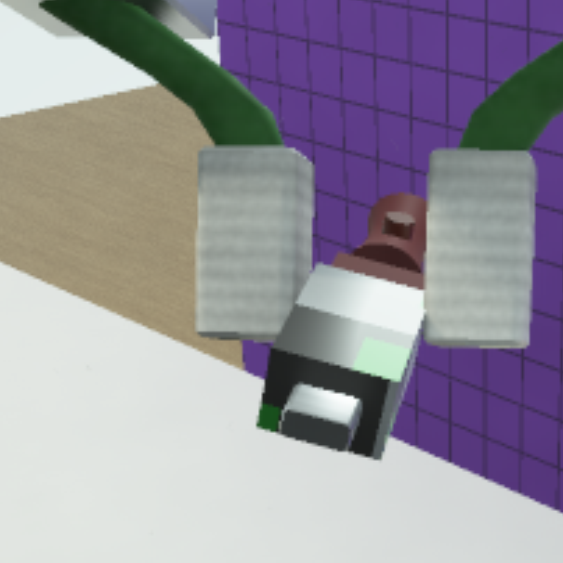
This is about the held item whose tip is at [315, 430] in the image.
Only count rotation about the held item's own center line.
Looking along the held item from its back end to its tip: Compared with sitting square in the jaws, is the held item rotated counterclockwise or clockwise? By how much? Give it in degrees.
counterclockwise, 14°
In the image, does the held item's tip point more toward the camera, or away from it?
toward
